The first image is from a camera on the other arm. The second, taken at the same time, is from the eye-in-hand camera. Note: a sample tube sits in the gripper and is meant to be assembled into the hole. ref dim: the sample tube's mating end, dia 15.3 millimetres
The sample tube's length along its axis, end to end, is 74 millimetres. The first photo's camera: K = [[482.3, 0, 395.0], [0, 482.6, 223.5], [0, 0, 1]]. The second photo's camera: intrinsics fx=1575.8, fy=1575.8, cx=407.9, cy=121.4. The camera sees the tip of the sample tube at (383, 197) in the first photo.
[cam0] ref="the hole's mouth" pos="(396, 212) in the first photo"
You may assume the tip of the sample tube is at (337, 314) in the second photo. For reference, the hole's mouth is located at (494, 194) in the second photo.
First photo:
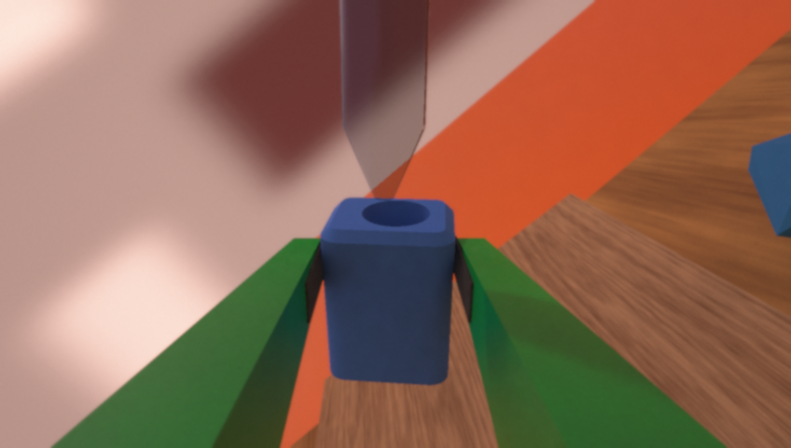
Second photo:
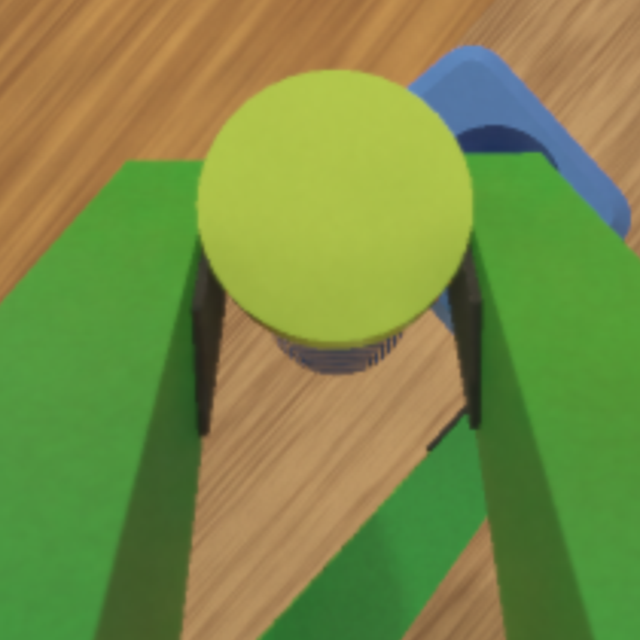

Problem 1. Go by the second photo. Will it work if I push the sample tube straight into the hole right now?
Not yet. Tilt the sample tube's tail end 4° to the left and 2° toward the bottom of the picture, pivoting on its tip. Shift the sample tube 18.1 mm to the right and 15.4 mm toward the top of the picture. Then guide it straight in.

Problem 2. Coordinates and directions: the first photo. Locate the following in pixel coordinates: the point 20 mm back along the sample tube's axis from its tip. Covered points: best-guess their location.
(384, 91)

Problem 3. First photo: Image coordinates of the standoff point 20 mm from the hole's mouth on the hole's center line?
(395, 133)

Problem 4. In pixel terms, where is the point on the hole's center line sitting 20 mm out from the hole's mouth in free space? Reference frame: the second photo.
(500, 169)

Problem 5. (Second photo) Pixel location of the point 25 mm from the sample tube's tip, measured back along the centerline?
(337, 288)

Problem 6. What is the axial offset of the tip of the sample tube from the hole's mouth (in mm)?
13.0

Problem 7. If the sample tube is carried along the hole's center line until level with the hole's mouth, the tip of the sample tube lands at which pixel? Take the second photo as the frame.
(344, 321)

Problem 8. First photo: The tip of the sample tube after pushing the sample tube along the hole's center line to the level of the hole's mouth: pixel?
(384, 256)

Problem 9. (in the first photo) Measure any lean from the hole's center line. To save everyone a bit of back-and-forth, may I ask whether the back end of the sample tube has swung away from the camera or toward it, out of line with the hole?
Away

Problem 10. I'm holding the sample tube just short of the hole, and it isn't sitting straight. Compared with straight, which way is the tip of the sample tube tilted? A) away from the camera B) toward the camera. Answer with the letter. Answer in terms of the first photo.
B
